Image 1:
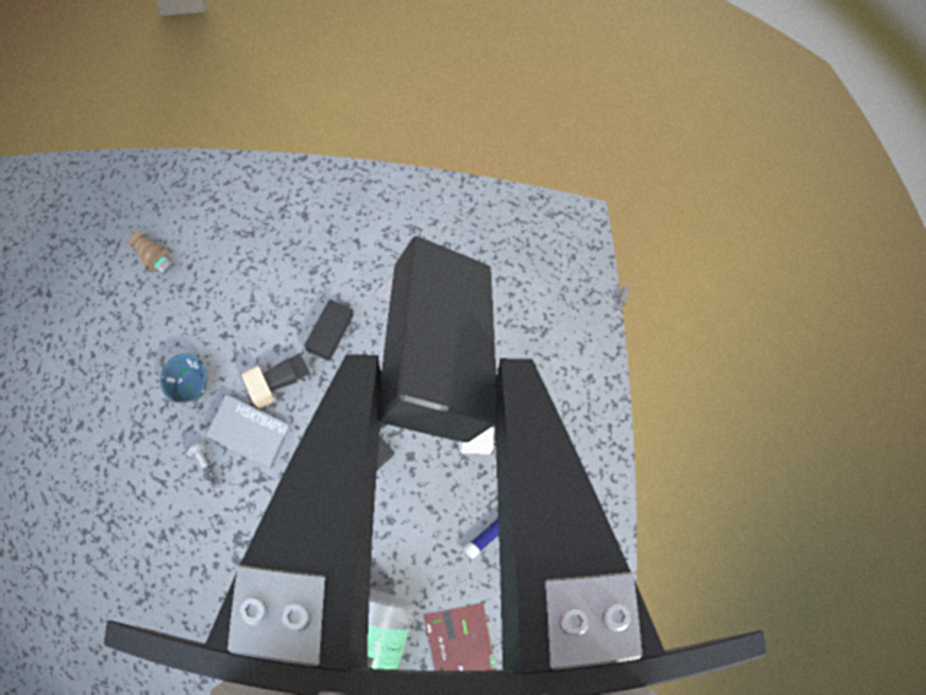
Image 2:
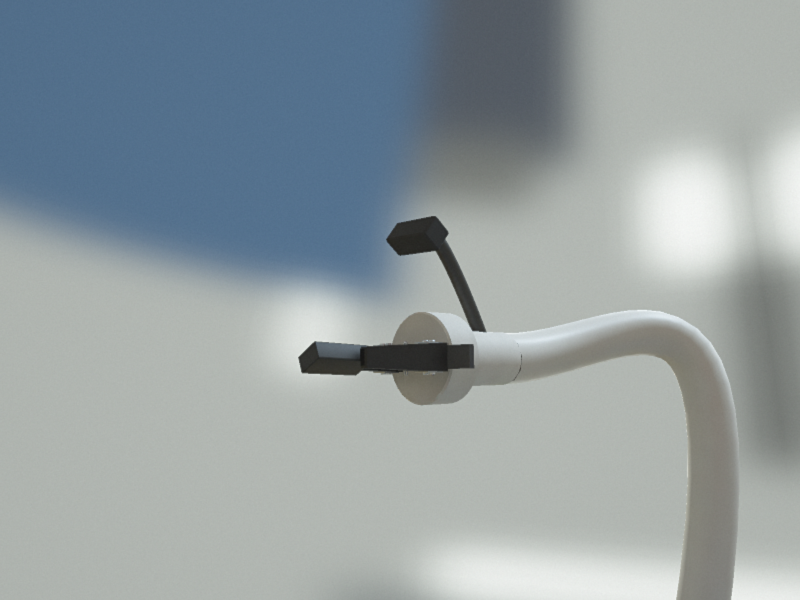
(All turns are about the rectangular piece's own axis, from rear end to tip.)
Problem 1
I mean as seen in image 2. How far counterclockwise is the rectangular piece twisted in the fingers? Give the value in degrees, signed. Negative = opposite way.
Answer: 27
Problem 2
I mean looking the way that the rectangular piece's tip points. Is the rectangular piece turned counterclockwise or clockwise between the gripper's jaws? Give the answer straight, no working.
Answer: clockwise
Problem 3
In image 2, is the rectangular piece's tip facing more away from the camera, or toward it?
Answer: toward
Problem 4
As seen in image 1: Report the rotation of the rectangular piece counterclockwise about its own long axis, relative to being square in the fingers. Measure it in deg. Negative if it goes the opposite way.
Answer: -27
